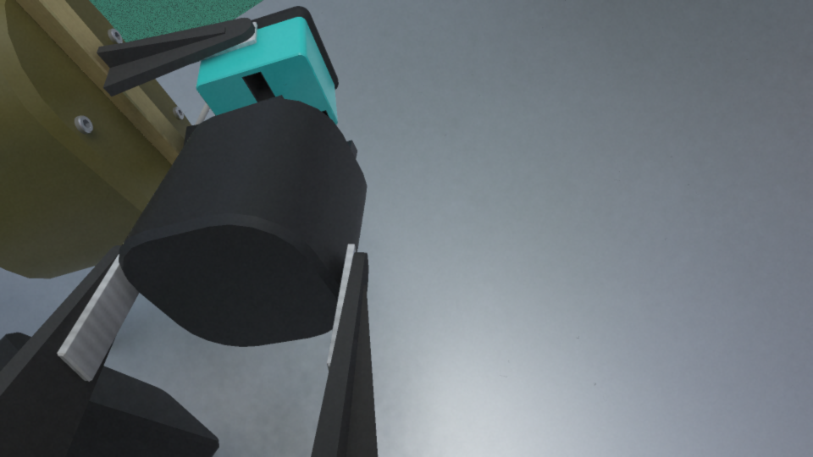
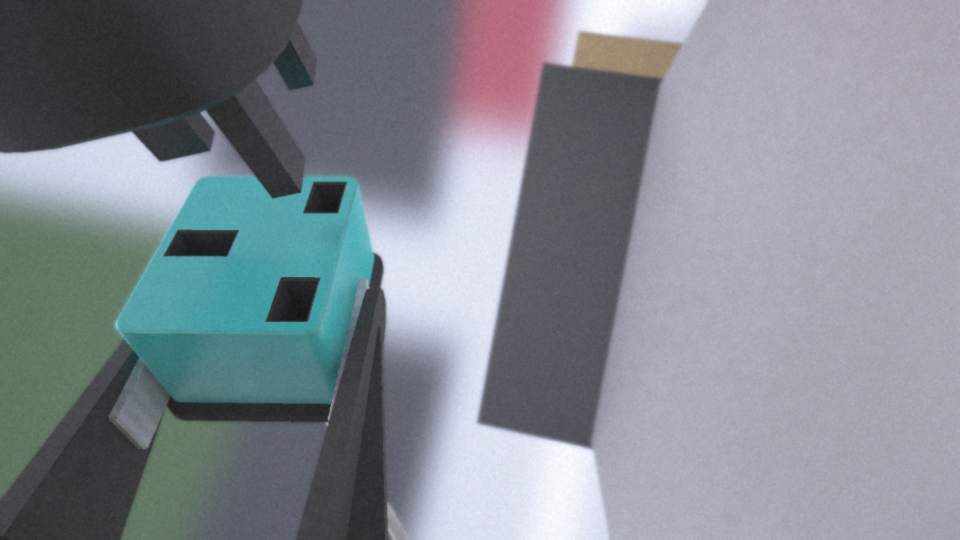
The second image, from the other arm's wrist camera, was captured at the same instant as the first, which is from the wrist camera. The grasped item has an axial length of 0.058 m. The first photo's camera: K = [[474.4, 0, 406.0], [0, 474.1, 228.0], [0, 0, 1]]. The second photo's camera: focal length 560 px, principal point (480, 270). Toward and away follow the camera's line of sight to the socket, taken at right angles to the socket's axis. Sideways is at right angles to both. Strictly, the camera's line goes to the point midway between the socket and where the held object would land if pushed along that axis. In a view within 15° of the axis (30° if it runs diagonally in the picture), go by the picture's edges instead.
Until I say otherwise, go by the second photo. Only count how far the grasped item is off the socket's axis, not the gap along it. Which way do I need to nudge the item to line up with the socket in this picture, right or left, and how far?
Left, 4.0 mm

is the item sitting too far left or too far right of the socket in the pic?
too far right

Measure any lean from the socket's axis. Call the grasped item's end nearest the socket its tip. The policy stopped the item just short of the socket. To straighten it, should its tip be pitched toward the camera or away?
Its tip should be pitched toward the camera.

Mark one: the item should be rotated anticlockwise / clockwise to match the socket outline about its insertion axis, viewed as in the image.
clockwise

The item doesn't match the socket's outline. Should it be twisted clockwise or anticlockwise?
clockwise

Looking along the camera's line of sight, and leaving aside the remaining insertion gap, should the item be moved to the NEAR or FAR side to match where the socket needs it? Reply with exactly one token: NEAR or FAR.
NEAR

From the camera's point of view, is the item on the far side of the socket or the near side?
The far side

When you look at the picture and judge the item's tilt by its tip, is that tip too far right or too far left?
The tip is too far right.

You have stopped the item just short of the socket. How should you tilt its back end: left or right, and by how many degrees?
Right, 13.4°
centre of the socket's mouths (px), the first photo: (271, 107)
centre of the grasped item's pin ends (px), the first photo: (296, 130)
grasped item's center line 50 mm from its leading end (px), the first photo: (247, 264)
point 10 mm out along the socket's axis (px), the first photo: (270, 129)
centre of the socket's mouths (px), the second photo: (250, 243)
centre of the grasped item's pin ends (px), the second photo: (237, 138)
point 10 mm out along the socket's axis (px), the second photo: (227, 192)
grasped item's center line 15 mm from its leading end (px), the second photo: (171, 50)
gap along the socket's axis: 13.5 mm
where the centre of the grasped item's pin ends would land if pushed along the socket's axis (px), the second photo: (264, 208)
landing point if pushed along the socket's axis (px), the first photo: (296, 100)

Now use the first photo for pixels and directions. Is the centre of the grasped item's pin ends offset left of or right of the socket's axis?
right

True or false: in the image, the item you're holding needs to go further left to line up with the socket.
True
